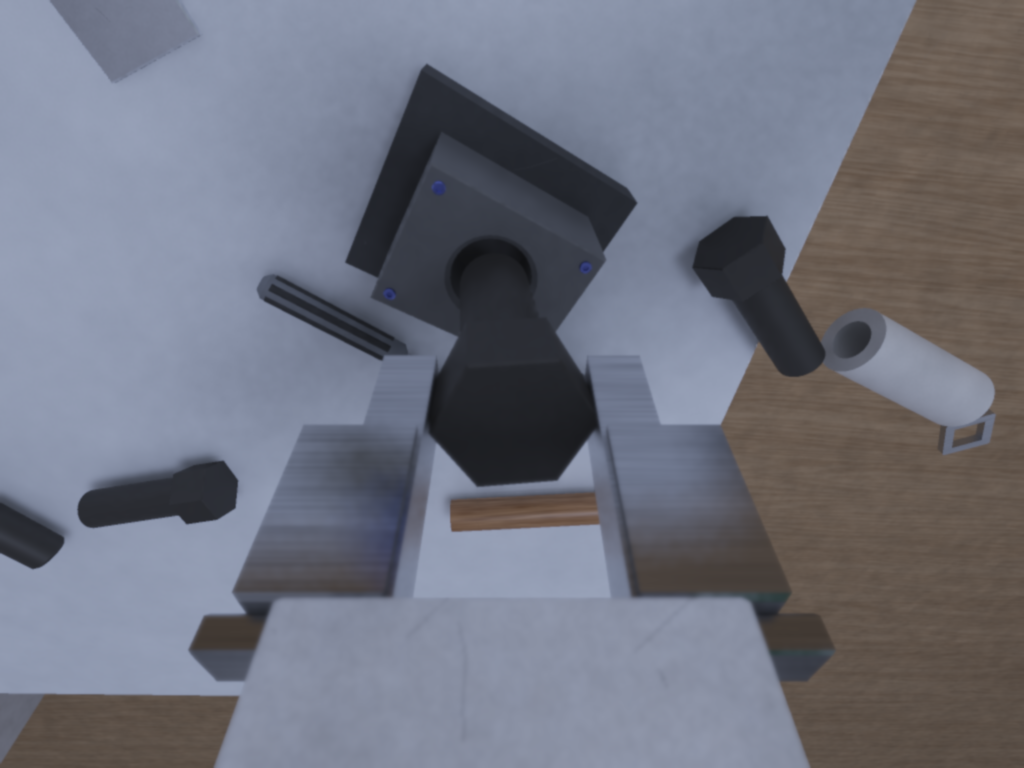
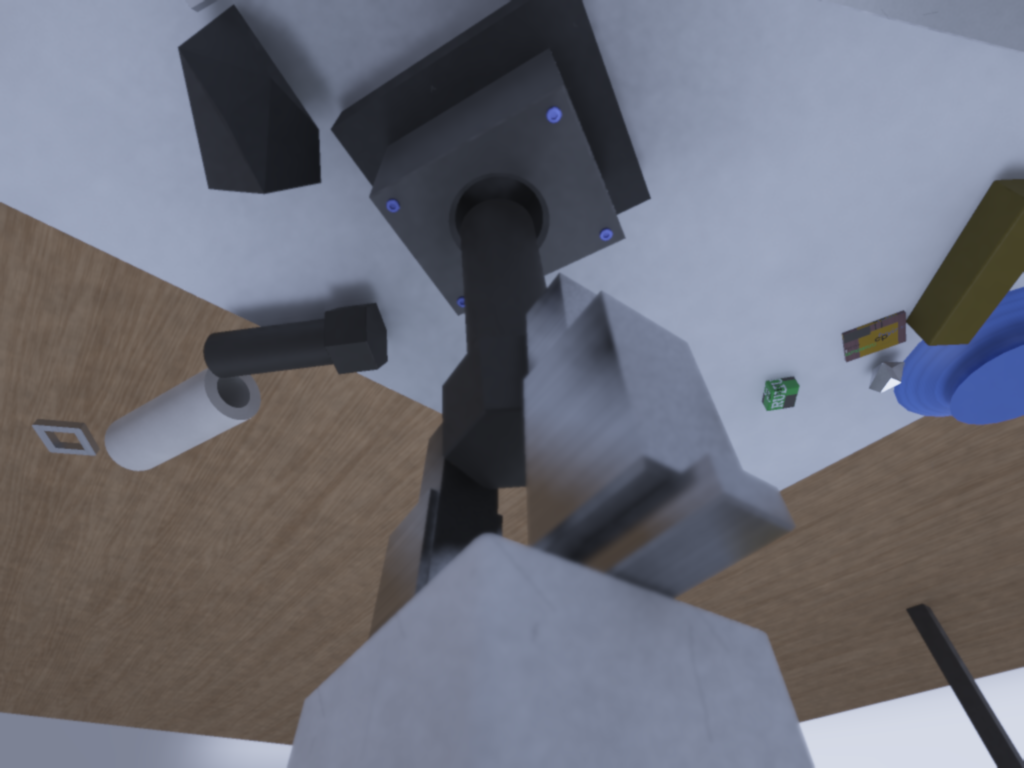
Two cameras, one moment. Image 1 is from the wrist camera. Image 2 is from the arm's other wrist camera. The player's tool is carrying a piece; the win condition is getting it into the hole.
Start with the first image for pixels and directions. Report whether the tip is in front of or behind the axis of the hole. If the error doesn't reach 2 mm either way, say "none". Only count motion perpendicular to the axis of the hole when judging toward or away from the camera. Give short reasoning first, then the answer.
The first image: tip at x=493, y=284, hole at x=491, y=280
The second image: tip at x=496, y=228, hole at x=499, y=223
Let g be the gap along the axis, d the offset away from the first image's camera, and s the offset to the right in the first image
s ≈ 1.0 mm
In the first image it looks 1.5 mm out along the axis: 0.44 g + 0.9 d - 0.01 s = 1.5
In the second image it looks 1.8 mm out along the axis: 0.45 g - 0.51 d + 0.73 s = 1.8
Solving: g = 2.8 mm, d = 0.3 mm
Answer: none
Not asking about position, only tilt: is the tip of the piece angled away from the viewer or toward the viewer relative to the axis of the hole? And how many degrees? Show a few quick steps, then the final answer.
If it were straight, the piece would be seen about 26° from end-on
It's seen about 20° from end-on
Its rear end leans 26 - 20 = 6° toward the viewer, so its tip points away from the viewer
Answer: away, 6°
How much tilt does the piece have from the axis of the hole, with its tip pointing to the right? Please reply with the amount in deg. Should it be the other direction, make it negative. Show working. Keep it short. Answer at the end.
Tip at x=493, y=284
50 mm back along its center line: x=503, y=349
If it were straight, that would be at x=494, y=366
The difference has a component of 9.3 px to the right
At about 3.67 px/mm, that's 9.3 / 3.67 = 2.5 mm
Its rear end leans asin(2.5 / 50) = 3° that way, so its tip points to the left
Answer: -3
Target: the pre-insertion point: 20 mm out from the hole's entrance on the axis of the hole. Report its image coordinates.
x=491, y=307
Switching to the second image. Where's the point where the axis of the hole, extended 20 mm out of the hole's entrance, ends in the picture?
x=500, y=254
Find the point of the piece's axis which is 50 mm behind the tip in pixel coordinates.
x=511, y=336
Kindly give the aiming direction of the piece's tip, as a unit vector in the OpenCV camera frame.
[-0.09, -0.76, 0.64]
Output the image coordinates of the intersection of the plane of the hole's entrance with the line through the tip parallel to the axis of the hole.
x=496, y=224
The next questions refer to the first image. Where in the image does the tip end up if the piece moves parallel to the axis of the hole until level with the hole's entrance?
x=493, y=281
